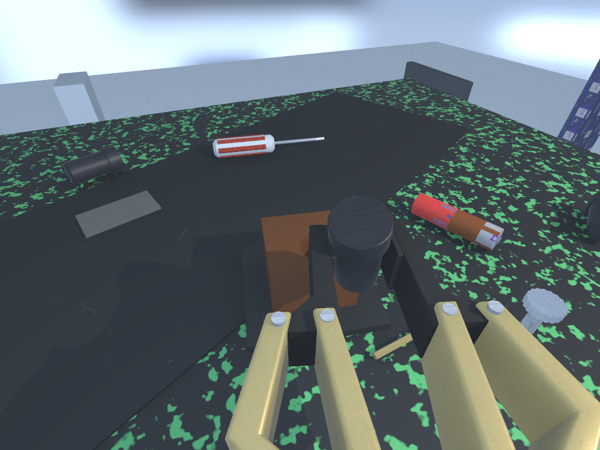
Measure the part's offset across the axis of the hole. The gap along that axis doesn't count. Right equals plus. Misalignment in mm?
21.1 mm
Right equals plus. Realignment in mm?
-21.1 mm
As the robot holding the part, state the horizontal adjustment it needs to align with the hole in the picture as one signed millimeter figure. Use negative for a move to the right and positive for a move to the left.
+21.1 mm
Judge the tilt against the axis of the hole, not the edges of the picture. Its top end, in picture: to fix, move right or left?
right
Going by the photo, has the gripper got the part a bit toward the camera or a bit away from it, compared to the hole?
A bit toward the camera, 22.5 mm.
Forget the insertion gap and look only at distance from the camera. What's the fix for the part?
Move it away from the camera.
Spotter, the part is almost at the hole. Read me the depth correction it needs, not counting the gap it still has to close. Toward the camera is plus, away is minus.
-22.5 mm
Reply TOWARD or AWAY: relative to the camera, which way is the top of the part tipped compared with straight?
TOWARD
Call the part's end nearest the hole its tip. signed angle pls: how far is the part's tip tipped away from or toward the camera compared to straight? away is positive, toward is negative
+16°
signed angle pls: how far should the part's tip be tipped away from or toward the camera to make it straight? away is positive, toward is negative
-16°
